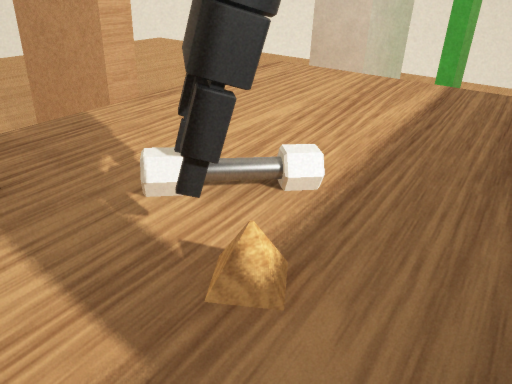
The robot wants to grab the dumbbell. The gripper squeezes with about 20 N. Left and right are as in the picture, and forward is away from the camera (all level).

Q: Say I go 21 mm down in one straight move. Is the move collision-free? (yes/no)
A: no
